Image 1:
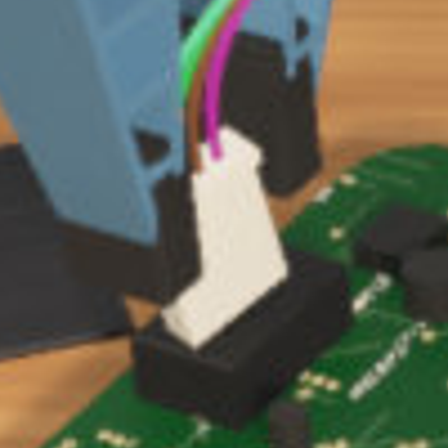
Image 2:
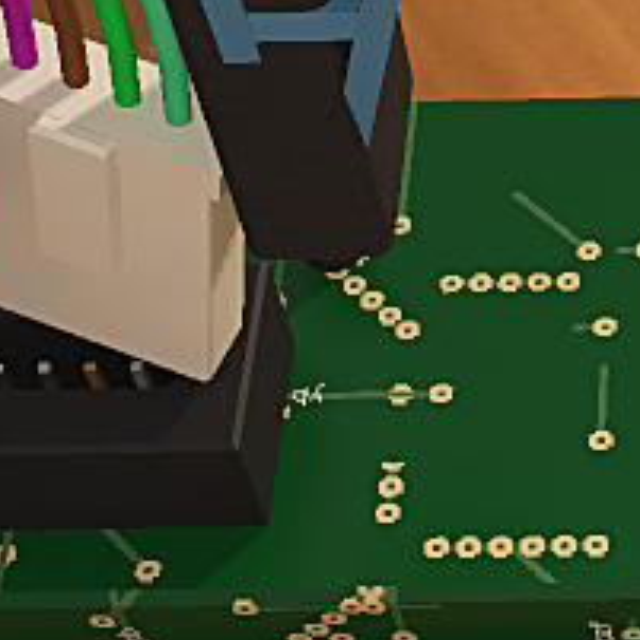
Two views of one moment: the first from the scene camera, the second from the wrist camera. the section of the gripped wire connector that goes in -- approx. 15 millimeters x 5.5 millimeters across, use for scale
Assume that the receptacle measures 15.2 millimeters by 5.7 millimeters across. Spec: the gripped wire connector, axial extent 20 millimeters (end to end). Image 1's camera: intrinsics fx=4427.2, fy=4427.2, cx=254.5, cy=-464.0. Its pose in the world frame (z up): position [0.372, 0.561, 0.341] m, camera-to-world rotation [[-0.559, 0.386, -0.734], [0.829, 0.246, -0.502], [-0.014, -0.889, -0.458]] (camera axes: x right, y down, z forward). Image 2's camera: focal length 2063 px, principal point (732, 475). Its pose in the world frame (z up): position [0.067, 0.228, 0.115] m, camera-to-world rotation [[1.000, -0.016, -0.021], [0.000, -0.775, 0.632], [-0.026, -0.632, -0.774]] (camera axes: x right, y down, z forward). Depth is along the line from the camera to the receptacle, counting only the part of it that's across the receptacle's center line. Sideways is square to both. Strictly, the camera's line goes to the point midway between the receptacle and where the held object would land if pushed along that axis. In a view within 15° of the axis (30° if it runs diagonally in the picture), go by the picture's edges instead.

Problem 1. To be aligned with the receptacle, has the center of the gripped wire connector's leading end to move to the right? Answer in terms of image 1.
Yes
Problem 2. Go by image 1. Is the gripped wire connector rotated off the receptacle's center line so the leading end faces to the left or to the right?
Right
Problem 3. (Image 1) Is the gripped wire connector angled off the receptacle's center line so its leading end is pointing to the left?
No
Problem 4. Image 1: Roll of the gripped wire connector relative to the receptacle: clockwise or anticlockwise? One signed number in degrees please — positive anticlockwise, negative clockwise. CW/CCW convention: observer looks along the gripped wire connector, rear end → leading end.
-17
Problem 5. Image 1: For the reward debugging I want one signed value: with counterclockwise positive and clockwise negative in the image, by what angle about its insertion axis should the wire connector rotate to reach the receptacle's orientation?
17°
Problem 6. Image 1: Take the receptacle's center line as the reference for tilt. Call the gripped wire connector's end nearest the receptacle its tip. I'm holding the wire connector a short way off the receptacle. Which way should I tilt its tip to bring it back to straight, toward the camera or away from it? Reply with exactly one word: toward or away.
toward
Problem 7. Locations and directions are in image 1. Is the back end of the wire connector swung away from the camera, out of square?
No
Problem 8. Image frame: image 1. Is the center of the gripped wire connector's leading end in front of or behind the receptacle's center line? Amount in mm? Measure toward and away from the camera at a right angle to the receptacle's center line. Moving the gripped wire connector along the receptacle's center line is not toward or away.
In front, 3.9 mm
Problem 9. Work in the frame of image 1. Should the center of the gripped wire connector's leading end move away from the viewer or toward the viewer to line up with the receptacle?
Away
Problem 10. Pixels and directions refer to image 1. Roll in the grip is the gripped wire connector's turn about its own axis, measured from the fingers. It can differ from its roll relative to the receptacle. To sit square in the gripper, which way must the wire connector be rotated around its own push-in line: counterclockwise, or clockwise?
It must be rotated counterclockwise, by 17 degrees.
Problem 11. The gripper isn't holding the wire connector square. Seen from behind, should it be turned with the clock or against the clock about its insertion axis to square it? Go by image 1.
It should be turned against the clock.
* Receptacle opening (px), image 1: (239, 297)
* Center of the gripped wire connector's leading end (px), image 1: (227, 301)
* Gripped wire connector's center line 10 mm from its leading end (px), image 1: (208, 241)
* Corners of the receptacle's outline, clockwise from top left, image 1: (183, 324), (255, 259), (295, 271), (223, 337)
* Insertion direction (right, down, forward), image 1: [0.09, 0.91, 0.41]
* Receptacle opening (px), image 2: (60, 353)
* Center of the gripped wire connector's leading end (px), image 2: (115, 313)
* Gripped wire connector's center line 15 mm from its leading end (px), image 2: (105, 153)
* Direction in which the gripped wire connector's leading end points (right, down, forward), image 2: [-0.21, 0.55, 0.81]
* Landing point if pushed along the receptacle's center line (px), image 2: (125, 335)
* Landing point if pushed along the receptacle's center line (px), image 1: (229, 317)
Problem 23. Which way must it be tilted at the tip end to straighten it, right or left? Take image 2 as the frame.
right
